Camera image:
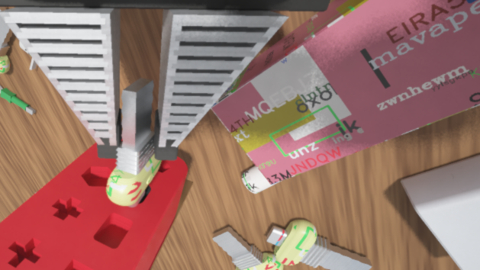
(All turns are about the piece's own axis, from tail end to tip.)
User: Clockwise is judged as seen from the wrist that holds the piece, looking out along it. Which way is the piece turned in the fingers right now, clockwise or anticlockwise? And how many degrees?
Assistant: clockwise, 23.8°
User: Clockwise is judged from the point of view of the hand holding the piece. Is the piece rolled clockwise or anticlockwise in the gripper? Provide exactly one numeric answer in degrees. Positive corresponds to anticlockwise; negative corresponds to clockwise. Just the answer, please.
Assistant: -23.8
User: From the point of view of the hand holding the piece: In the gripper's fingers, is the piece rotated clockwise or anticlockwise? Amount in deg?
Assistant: clockwise, 23.8°
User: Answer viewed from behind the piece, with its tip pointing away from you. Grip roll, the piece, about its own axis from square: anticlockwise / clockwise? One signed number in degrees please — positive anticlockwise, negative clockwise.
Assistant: -23.8
